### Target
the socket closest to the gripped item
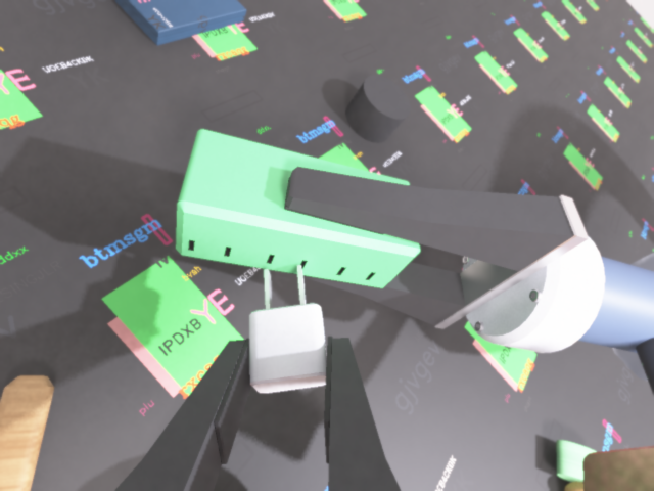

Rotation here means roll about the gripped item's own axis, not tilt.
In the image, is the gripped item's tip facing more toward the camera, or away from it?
Away
